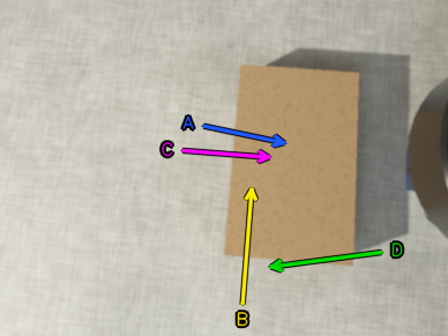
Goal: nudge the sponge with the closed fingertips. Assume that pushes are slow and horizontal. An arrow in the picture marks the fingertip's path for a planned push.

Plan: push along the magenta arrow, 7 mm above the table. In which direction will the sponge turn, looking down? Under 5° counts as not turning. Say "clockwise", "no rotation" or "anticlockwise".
no rotation
